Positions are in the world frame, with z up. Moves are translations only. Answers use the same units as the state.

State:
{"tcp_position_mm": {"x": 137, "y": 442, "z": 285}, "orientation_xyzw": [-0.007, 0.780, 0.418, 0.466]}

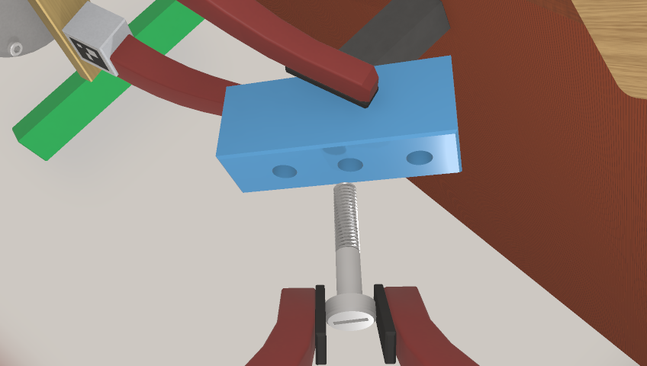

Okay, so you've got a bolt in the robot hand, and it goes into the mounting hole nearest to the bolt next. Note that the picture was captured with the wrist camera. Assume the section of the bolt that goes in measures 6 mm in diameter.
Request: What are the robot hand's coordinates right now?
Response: {"x": 137, "y": 442, "z": 285}
